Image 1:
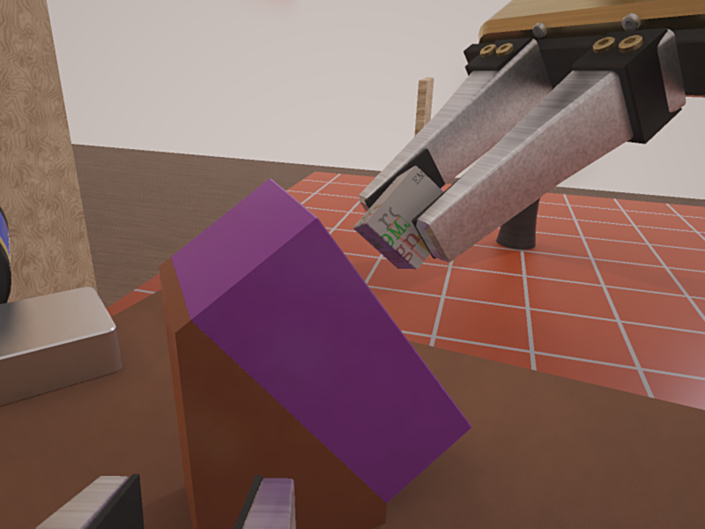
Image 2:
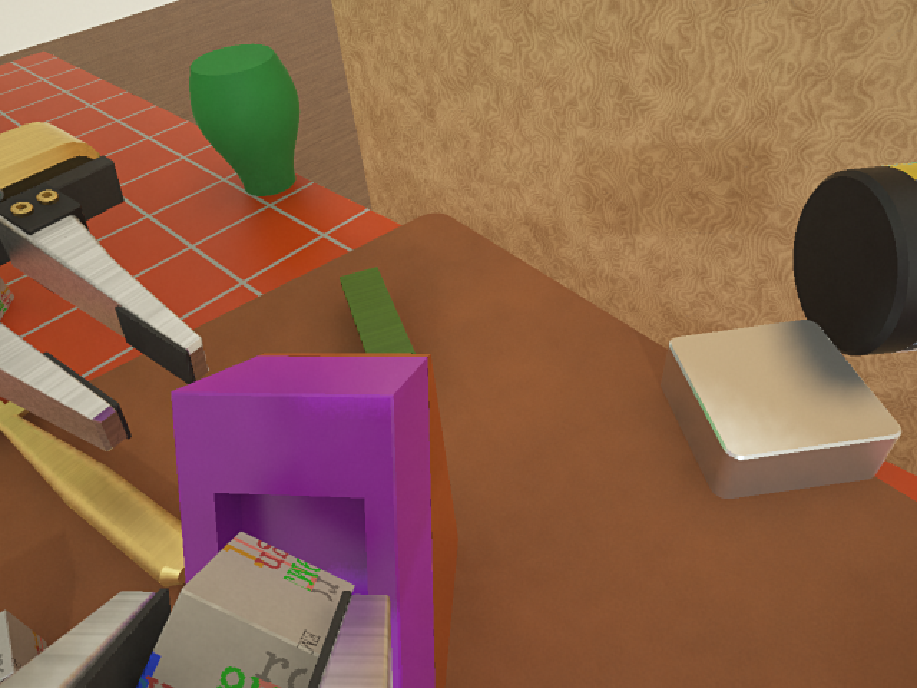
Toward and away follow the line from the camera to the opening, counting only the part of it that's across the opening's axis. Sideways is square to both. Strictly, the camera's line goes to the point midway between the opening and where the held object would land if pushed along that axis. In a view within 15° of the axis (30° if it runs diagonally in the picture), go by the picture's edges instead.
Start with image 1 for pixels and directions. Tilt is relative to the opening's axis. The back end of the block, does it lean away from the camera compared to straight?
Yes
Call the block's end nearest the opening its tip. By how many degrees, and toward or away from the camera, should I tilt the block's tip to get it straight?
1.9 degrees, away from the camera.
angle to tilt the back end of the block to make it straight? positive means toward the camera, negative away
+1.9°
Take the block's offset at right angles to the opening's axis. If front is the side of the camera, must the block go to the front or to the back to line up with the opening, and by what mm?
To the front, 2 mm.
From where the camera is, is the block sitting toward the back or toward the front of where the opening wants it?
back
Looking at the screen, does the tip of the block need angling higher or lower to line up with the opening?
Higher
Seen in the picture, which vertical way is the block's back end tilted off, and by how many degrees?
Up, 9.5°
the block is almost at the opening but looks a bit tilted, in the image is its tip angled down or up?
its tip is angled down.
